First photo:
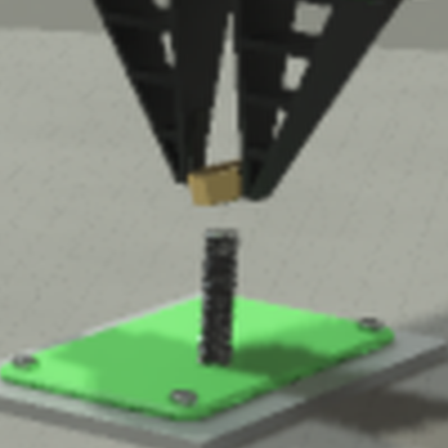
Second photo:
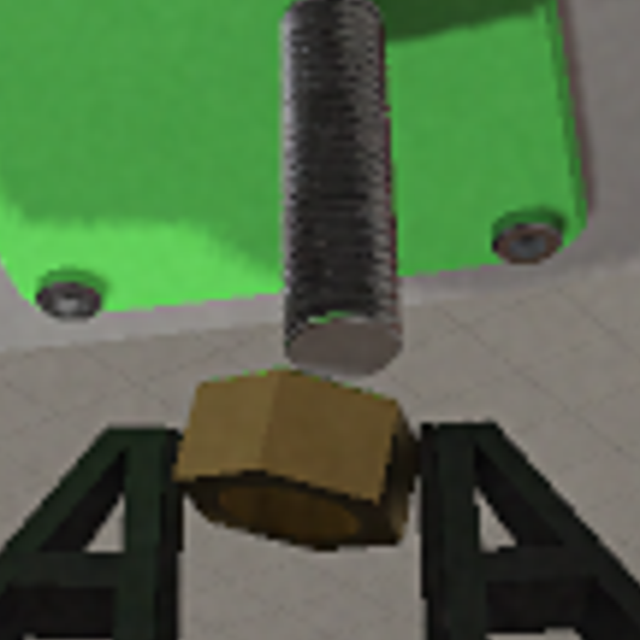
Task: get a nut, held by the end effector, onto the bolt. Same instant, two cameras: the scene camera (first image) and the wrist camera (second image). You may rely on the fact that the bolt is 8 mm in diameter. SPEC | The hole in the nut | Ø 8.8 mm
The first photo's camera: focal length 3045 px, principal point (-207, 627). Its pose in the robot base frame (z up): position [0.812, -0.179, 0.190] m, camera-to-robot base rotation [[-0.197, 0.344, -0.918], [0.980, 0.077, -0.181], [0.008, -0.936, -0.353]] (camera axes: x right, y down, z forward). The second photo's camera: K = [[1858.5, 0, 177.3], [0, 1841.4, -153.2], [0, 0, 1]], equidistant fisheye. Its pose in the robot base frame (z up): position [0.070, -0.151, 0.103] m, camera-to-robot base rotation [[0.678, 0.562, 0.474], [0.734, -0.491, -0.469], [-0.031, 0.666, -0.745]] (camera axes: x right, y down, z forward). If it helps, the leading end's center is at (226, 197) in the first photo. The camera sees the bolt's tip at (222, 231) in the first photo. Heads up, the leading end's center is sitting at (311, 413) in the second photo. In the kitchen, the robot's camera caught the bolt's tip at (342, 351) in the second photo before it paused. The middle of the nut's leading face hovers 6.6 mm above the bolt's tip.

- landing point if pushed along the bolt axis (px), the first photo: (225, 227)
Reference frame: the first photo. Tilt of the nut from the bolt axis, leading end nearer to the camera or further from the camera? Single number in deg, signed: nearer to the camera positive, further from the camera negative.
2
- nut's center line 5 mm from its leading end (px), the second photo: (295, 486)
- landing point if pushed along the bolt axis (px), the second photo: (310, 325)
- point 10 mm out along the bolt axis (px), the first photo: (224, 186)
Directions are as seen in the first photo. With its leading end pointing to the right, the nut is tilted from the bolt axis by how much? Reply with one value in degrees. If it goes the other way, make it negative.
15
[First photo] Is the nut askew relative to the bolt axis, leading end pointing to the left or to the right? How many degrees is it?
15° right
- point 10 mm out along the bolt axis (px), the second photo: (346, 483)
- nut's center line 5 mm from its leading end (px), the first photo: (222, 175)
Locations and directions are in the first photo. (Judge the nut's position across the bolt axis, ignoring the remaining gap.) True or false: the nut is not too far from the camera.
False
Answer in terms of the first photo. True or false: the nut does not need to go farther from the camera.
True
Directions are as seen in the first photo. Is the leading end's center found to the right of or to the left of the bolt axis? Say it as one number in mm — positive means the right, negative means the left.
0.6
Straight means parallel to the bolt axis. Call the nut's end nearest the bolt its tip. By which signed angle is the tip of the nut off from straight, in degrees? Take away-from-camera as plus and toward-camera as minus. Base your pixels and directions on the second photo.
-9°
